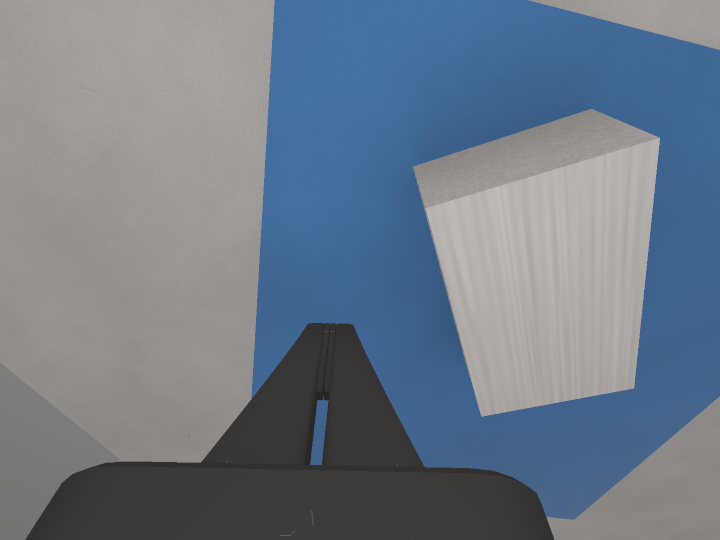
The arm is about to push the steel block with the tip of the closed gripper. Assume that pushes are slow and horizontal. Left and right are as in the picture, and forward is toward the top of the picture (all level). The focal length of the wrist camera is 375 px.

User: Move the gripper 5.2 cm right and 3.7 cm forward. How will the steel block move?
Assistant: It slides, and turns clockwise by about 30° (seen from above).

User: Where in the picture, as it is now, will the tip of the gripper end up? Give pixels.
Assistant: [500, 236]

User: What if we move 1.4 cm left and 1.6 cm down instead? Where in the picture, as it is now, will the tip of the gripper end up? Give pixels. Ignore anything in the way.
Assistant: [297, 298]
